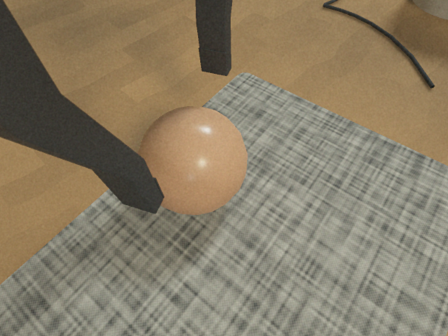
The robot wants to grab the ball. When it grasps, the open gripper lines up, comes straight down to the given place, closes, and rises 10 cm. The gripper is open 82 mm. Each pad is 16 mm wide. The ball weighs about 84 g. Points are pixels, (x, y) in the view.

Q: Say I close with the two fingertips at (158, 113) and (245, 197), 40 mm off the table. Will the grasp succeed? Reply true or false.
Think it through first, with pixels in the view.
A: Way in: clear.
The fingers overlap it by 24 mm from their tips.
Width at the pads: 62 mm
Once gripped, the pads press on it about 10° from head-on.
Weight: about 84 g
Center of mass: (193, 160), 3 mm horizontally from the middle of where it's gripped
The pads can hold that.
Answer: true
